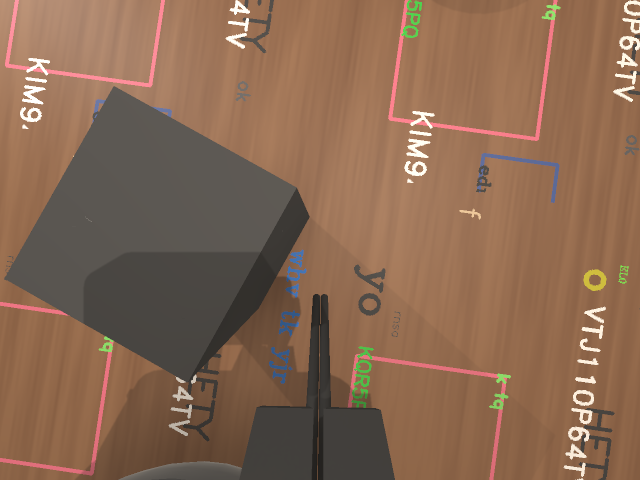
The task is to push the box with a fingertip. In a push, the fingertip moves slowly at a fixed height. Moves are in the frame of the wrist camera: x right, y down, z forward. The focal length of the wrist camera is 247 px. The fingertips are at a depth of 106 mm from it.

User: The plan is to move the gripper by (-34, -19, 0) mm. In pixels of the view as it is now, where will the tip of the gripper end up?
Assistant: (242, 261)

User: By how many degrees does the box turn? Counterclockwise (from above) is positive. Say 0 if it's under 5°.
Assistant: 0
